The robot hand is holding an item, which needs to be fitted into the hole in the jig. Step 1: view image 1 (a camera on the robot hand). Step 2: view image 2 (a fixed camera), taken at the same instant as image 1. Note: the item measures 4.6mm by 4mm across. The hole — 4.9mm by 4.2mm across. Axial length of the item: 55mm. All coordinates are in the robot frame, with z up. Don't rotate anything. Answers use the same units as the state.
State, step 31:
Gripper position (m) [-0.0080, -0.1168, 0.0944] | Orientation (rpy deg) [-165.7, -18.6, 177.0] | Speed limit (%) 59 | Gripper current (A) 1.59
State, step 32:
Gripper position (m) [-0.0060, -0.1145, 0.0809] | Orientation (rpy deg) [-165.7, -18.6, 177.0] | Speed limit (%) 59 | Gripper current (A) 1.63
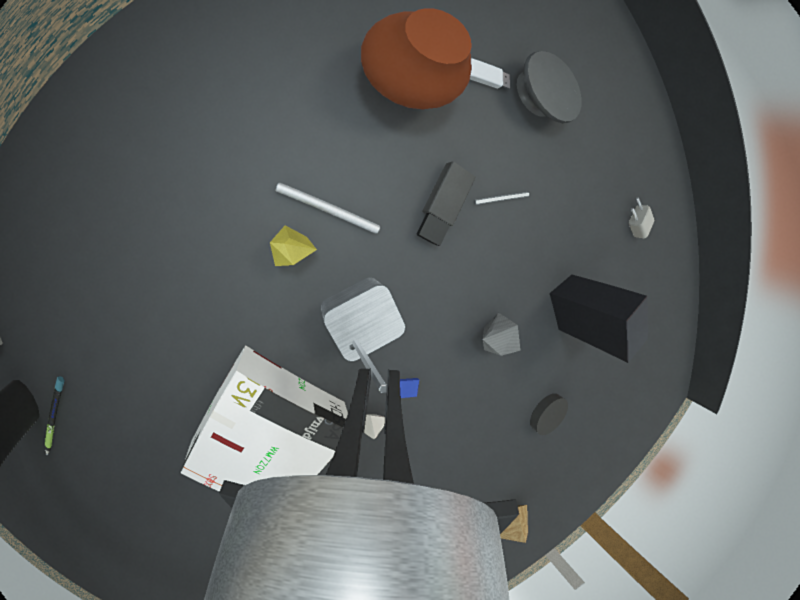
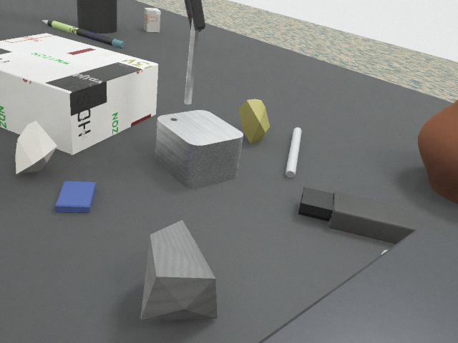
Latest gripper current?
1.63 A

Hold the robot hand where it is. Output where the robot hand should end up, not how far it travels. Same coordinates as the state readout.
[-0.0060, -0.1145, 0.0809]

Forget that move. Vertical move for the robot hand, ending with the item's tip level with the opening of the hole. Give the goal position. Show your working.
Now at [-0.0060, -0.1145, 0.0809]
Move by [0.0000, 0.0000, -0.0106]
x: -0.0060 + 0.0000 = -0.0060
y: -0.1145 + 0.0000 = -0.1145
z: 0.0809 - 0.0106 = 0.0703
Final answer: [-0.0060, -0.1145, 0.0703]

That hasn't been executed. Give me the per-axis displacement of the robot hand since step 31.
[0.0020, 0.0023, -0.0135]
